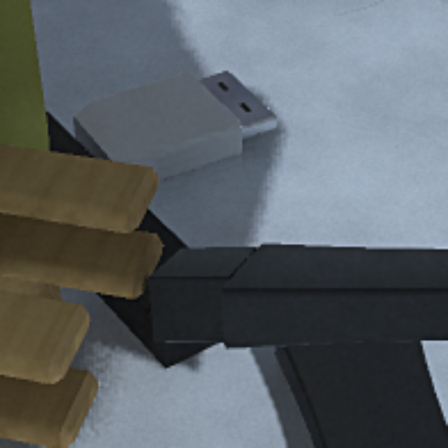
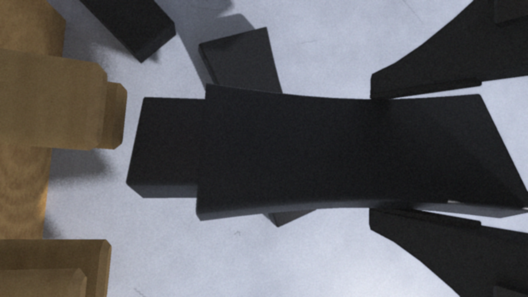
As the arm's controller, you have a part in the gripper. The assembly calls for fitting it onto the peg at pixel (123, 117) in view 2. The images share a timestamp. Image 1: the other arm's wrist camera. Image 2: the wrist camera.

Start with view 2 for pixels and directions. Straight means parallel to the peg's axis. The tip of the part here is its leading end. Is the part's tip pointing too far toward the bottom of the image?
Yes

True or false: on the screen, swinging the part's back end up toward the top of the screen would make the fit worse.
True
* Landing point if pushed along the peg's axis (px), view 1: (141, 288)

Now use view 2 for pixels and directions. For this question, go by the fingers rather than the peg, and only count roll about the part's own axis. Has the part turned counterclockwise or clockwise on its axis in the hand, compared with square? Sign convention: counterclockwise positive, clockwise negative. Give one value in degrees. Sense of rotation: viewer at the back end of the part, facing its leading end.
-25
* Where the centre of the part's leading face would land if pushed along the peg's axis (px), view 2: (120, 145)
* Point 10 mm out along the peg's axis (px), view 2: (169, 122)

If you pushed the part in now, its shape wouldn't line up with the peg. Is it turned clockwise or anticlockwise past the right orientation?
It's turned clockwise past it.

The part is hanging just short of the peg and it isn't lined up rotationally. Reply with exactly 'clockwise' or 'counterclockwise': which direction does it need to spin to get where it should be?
counterclockwise

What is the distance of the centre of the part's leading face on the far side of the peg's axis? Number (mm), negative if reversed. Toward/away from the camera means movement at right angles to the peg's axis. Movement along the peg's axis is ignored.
-1

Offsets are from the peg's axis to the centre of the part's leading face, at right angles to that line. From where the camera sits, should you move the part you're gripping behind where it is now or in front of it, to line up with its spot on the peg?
Behind
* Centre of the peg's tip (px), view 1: (152, 267)

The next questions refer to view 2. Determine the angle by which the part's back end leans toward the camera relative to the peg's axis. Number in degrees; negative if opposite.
9

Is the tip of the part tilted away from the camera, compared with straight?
Yes
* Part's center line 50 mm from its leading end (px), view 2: (351, 150)
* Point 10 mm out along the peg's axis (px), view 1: (206, 276)
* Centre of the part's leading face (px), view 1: (167, 293)
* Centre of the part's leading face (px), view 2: (143, 147)
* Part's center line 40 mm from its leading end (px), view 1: (400, 292)
